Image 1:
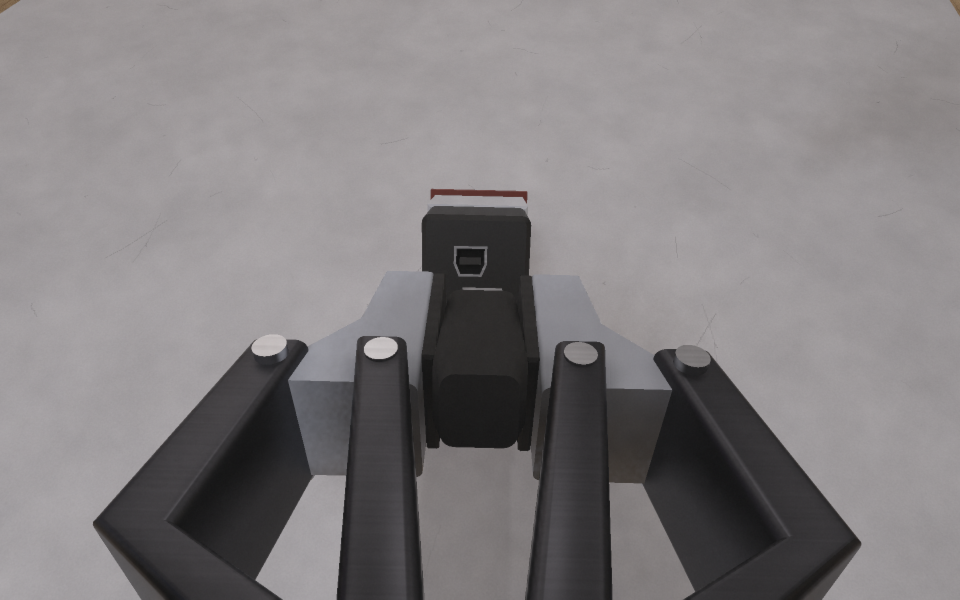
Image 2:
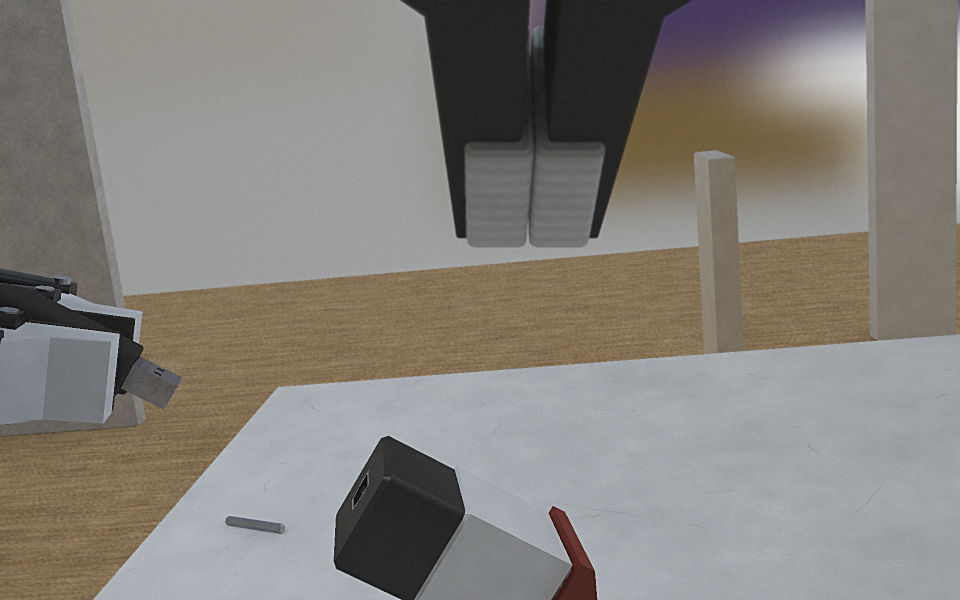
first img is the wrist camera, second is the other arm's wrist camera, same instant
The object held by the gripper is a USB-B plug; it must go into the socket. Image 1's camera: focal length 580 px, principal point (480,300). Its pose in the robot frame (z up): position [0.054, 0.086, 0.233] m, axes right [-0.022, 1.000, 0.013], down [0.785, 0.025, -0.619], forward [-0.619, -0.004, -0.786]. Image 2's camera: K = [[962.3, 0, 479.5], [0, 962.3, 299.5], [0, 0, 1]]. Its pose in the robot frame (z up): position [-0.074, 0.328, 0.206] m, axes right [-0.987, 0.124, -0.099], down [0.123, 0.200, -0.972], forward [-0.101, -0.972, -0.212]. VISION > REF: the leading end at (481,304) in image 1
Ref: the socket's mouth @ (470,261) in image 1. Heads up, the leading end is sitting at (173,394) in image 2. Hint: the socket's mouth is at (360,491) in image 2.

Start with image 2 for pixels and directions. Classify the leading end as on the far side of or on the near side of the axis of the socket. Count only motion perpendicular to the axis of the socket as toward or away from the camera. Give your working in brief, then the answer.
Leading end at (173,394), socket at (360,491)
Gap along the axis ≈ 55.2 mm
Pushed straight in, it lands at (365,489)
Its miss has a component of 3.2 px to the near side
Scale that way ≈ 0.72 px/mm
Offset = 3.2 / 0.72 = 4.4 mm
Answer: near side
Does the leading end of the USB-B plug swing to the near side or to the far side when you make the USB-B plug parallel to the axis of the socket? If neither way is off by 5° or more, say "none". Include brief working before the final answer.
If it were straight, the USB-B plug would be seen about 91° from end-on
It's seen about 91° from end-on
Its back end leans 91 - 91 = 0°
Answer: none
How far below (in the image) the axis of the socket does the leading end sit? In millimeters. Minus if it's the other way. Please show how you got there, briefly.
Leading end at (173,394), socket at (360,491)
Gap along the axis ≈ 55.2 mm
Pushed straight in, it lands at (365,489)
Its miss has a component of 3.9 px toward the top of the picture
Scale that way ≈ 3.84 px/mm
Offset = 3.9 / 3.84 = 1.0 mm
Answer: -1.0
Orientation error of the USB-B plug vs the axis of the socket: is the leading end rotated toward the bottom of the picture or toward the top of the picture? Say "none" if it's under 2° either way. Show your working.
Leading end at (173,394)
10 mm back along its center line: (136,376)
If it were straight, that would be at (136,376)
The difference has a component of 0.0 px toward the top of the picture
At about 4.09 px/mm, that's 0.0 / 4.09 = 0.0 mm
Its back end leans asin(0.0 / 10) = 0° that way
Answer: none
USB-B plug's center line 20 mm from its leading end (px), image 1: (481,336)
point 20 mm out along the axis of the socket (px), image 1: (468,276)
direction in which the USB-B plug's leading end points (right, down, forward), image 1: [0.01, -0.27, 0.96]
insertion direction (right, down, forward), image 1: [0.01, -0.27, 0.96]
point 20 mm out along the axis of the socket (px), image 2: (294,458)
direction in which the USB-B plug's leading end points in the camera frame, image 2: [0.85, 0.48, 0.21]
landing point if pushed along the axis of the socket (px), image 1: (483,253)
